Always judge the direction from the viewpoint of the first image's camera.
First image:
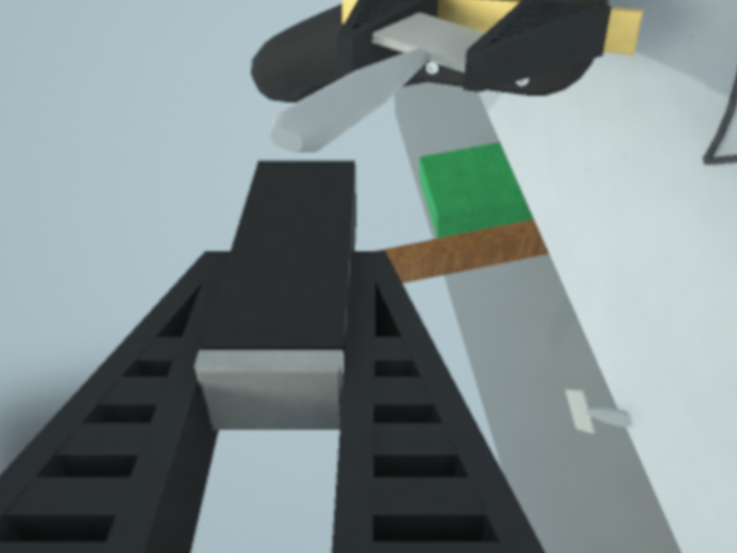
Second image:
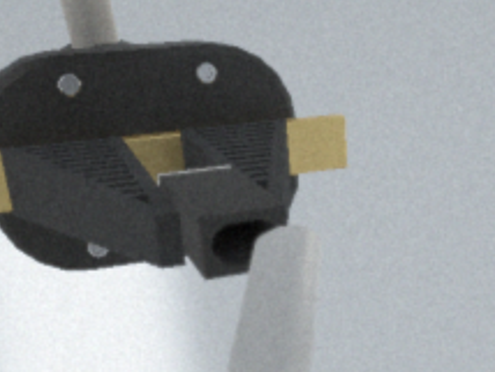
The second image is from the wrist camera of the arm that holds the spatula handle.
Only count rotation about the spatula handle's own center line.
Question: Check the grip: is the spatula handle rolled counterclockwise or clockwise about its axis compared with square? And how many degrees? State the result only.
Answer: 11 degrees clockwise
